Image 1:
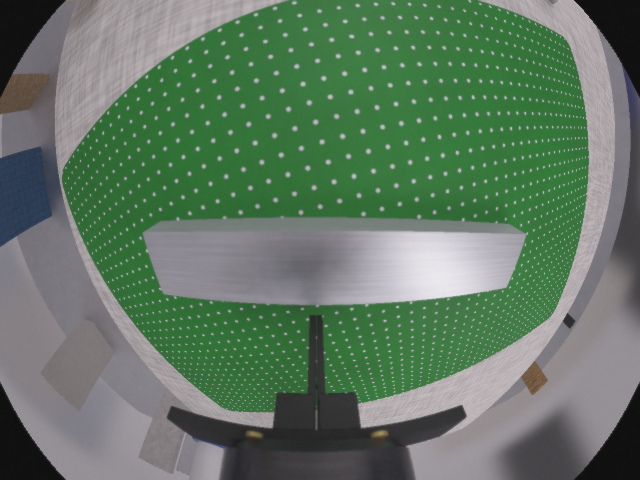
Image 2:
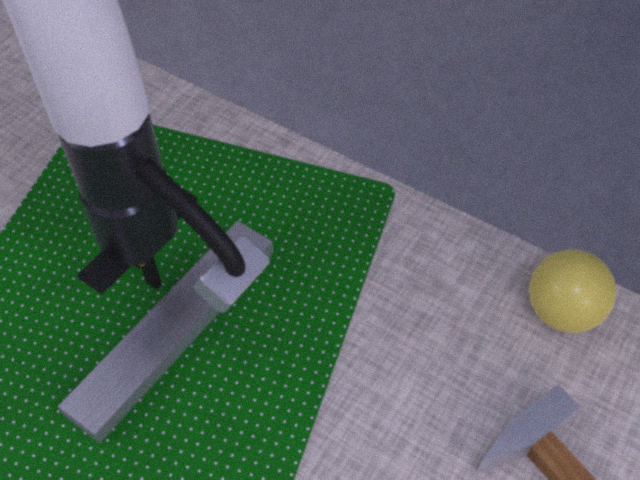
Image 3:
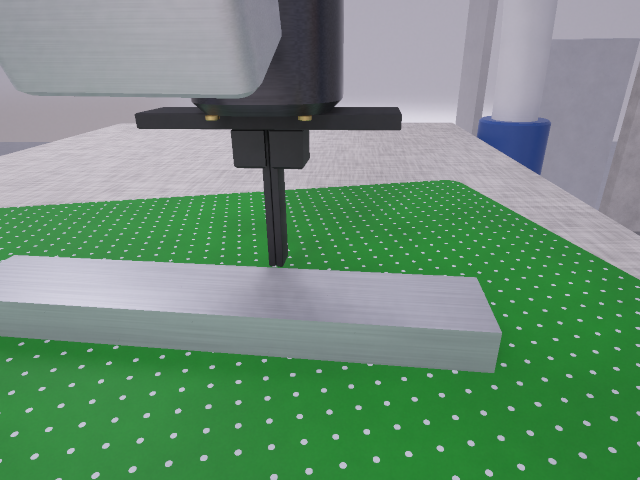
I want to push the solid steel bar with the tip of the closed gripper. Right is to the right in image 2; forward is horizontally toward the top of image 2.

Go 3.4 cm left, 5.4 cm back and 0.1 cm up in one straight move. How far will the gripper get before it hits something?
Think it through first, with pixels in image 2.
Path of the gripper's tip: (154, 284) to (100, 344)
Height above the table: 1.0 cm to 1.1 cm
Nothing is in the way.
Answer: All the way
